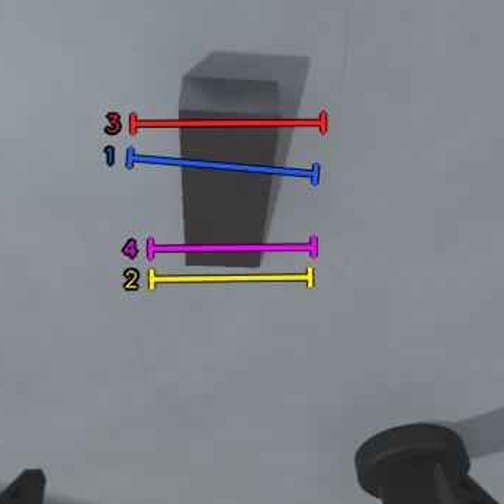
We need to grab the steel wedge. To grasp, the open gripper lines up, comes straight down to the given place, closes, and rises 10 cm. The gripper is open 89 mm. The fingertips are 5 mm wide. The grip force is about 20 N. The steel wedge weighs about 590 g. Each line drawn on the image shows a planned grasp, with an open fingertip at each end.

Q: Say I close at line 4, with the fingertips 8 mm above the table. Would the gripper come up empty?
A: Yes
